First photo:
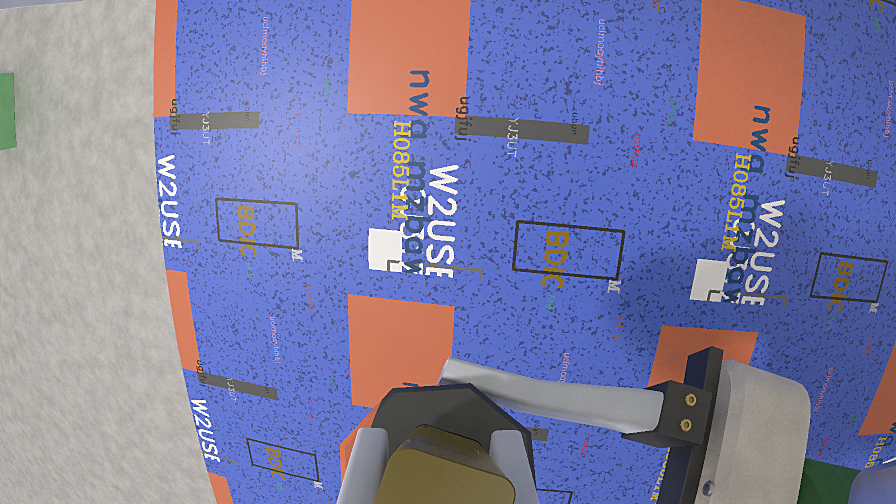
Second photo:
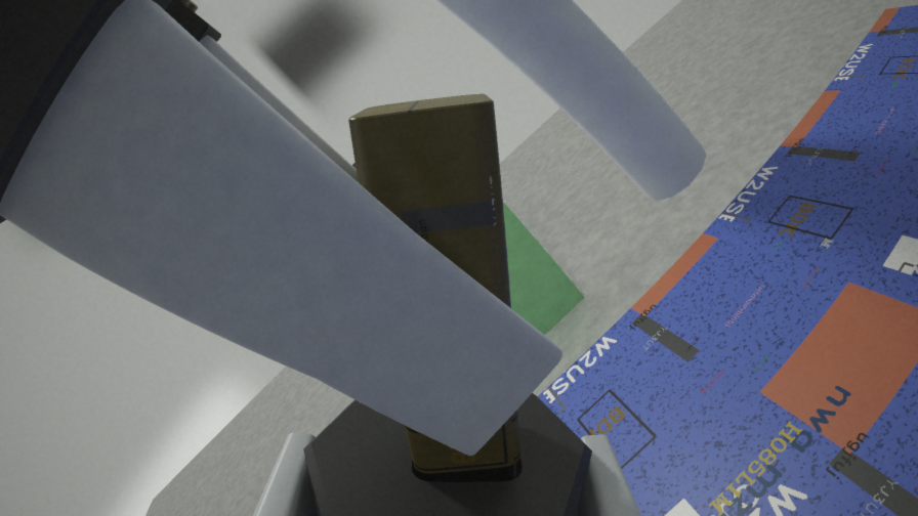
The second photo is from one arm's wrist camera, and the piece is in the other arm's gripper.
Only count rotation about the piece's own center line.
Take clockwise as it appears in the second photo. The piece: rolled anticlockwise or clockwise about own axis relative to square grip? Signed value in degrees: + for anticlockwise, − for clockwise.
-18

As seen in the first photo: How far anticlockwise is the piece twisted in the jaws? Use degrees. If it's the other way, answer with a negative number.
-18

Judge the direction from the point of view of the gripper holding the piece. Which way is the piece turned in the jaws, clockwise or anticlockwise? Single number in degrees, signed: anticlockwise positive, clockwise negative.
-18
